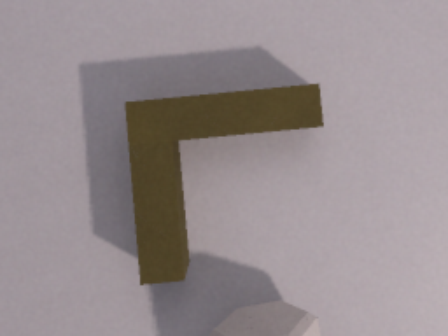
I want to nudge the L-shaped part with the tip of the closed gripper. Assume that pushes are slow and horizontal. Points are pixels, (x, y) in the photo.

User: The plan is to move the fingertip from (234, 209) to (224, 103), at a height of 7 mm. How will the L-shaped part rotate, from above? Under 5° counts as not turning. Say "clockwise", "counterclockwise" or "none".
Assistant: counterclockwise
